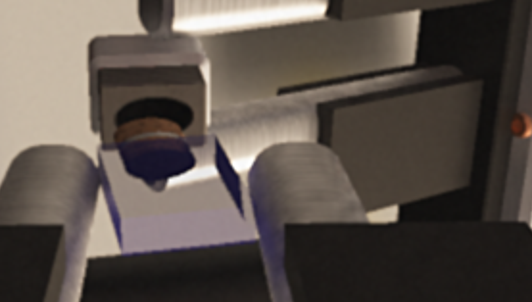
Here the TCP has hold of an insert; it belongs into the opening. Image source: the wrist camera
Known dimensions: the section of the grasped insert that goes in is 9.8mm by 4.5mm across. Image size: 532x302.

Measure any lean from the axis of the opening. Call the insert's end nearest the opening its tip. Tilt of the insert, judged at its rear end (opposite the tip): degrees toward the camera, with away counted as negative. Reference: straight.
-5°
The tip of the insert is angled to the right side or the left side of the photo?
It is angled to the left side.
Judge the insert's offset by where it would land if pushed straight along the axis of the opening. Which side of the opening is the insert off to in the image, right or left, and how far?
Left, 1.5 mm
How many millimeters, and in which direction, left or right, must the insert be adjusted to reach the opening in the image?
1.5 mm, right
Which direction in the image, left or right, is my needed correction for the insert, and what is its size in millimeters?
Right, 1.5 mm
